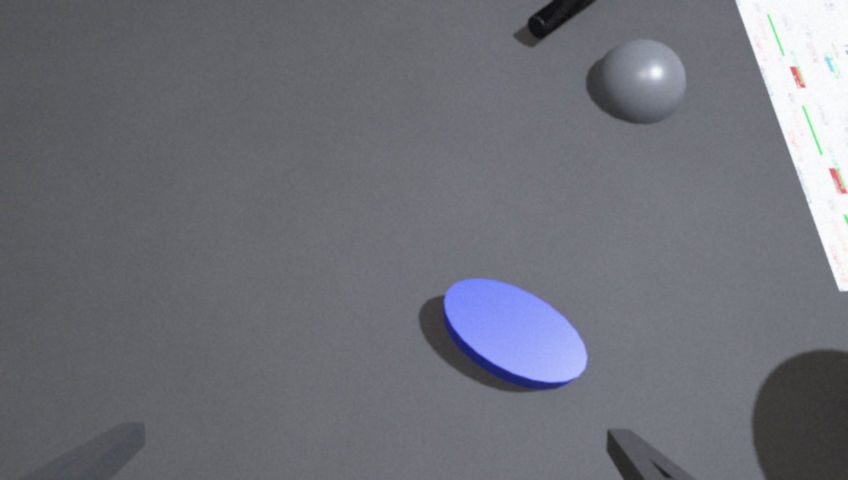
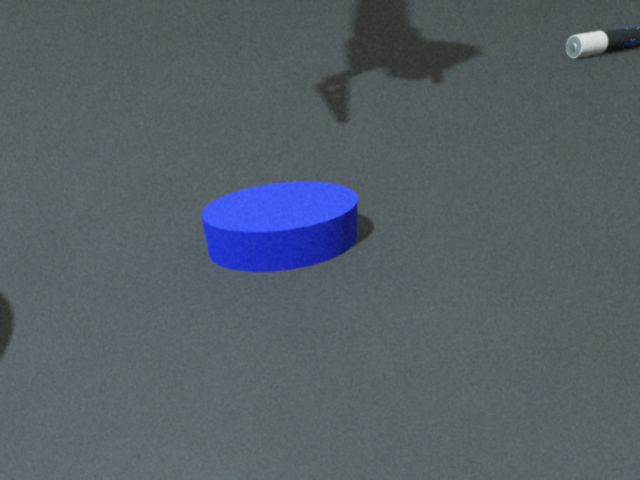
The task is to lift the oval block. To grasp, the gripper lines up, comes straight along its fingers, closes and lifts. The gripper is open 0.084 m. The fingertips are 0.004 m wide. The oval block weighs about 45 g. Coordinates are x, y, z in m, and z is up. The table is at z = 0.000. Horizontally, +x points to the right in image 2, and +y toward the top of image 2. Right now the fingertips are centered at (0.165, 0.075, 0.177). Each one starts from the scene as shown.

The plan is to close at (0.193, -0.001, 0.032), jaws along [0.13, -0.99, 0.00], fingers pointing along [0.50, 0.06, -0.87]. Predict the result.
The fingers miss it, and close on air.

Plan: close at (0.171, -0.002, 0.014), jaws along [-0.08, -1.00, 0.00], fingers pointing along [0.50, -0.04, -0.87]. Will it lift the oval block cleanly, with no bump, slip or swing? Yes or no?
Yes

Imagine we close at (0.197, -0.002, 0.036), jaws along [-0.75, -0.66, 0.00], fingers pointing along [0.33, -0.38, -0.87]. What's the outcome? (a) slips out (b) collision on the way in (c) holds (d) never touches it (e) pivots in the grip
d
